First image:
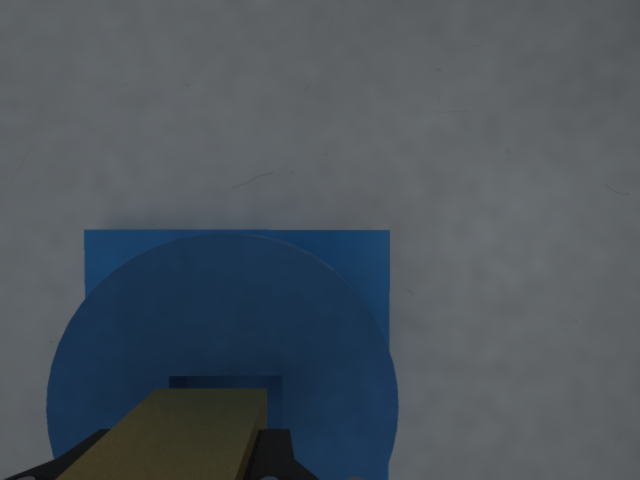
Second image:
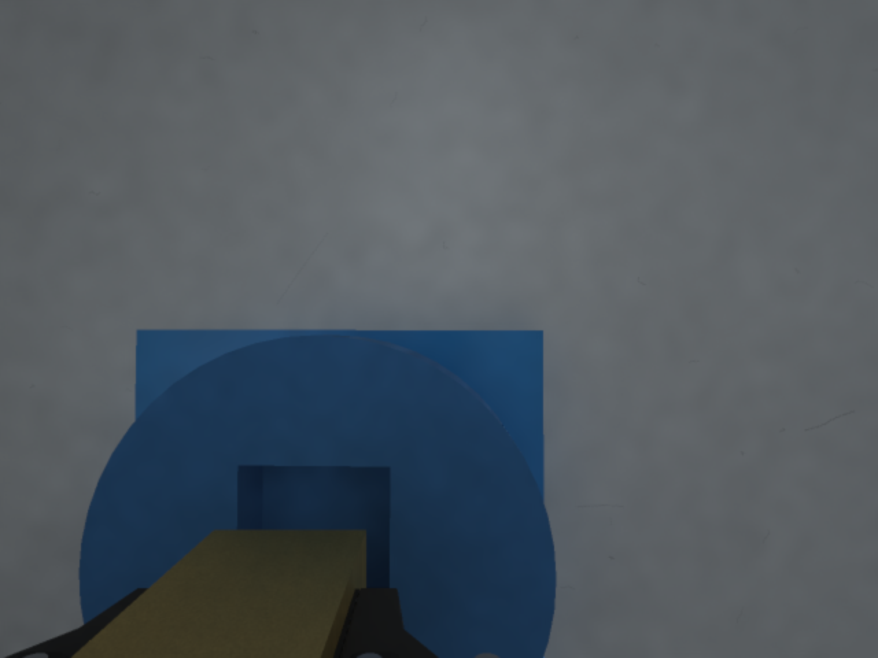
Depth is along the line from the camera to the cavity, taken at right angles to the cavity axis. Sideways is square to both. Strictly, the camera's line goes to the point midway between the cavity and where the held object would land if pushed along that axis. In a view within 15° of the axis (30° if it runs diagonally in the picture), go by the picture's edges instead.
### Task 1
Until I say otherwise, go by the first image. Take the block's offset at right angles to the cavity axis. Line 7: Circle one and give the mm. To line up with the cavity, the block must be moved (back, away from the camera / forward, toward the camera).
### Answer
Back, away from the camera, 5.1 mm
